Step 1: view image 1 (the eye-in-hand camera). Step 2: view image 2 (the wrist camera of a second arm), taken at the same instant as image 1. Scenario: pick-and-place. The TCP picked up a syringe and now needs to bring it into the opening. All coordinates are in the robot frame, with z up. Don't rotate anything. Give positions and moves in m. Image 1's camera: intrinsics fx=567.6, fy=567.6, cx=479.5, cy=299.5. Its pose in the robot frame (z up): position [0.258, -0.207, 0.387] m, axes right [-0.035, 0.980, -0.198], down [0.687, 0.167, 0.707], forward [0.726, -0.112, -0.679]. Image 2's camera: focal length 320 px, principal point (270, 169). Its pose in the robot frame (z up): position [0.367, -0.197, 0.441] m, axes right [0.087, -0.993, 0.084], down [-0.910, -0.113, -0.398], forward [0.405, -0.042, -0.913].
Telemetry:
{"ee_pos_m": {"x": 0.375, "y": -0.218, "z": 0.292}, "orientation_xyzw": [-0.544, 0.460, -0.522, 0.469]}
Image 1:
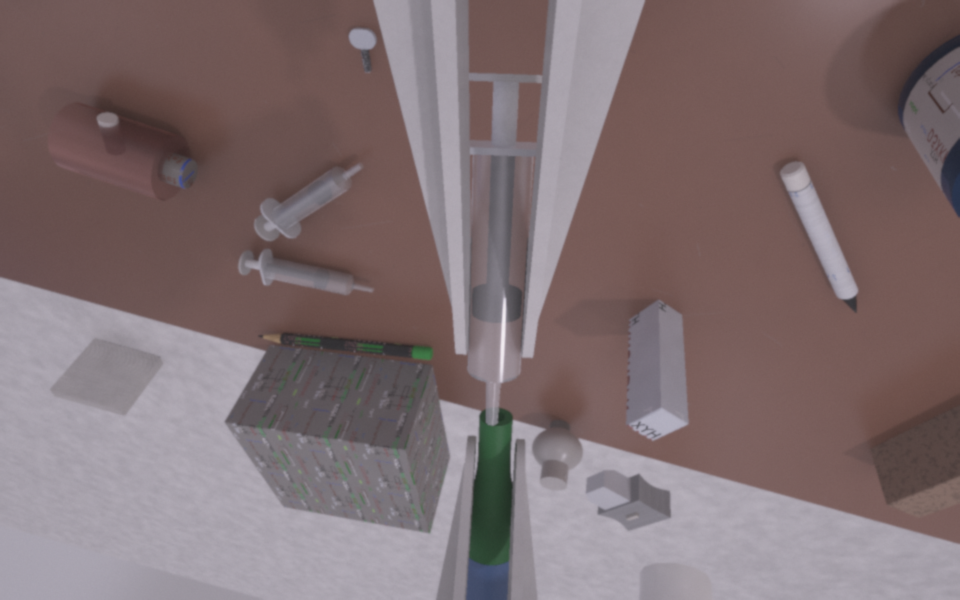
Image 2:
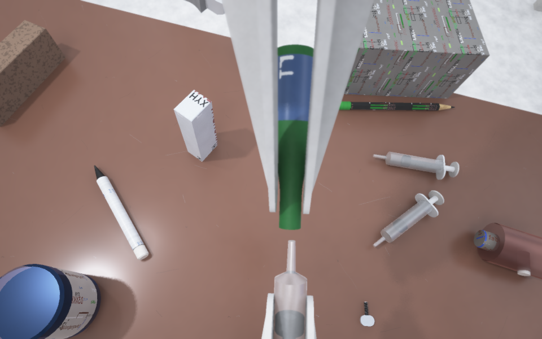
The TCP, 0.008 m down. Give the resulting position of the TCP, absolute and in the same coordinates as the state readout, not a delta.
{"x": 0.375, "y": -0.218, "z": 0.284}
